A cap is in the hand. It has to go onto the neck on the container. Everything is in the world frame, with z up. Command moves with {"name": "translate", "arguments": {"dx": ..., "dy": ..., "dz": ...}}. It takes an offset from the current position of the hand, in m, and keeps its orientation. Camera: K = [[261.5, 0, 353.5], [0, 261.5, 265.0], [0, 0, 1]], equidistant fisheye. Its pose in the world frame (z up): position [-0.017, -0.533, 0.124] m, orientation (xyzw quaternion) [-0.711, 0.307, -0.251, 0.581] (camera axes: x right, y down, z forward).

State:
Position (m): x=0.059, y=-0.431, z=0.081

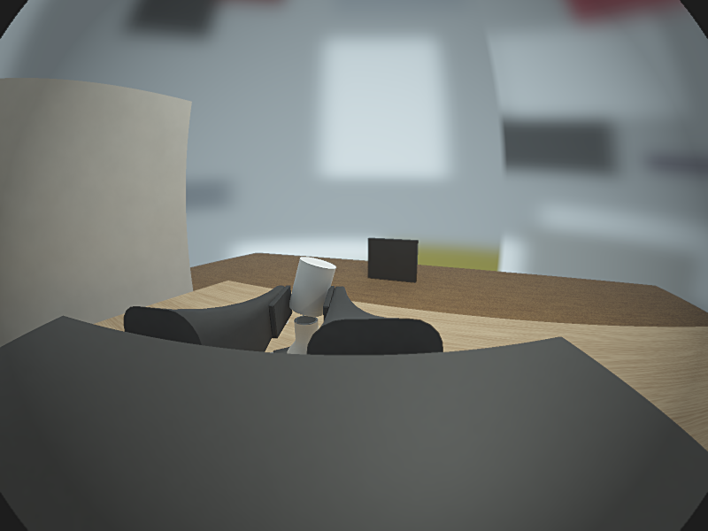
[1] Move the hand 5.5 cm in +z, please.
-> {"name": "translate", "arguments": {"dx": 0.000, "dy": 0.000, "dz": 0.055}}
